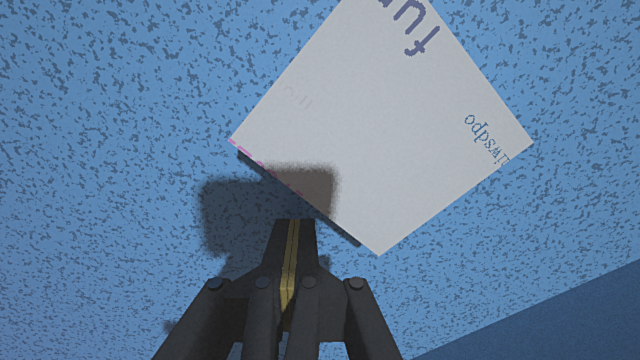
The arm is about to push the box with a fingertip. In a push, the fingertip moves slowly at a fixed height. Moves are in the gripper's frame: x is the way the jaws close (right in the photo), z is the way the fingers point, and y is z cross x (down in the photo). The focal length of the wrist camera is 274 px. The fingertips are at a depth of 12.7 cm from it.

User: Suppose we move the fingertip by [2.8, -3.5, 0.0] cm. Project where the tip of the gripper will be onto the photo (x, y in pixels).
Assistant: [361, 170]

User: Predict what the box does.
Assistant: It slides, and turns counterclockwise by about 25° (seen from above).

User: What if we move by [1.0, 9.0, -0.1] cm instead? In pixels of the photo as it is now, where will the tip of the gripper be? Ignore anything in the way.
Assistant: [317, 354]

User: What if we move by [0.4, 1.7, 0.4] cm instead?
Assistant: [305, 259]
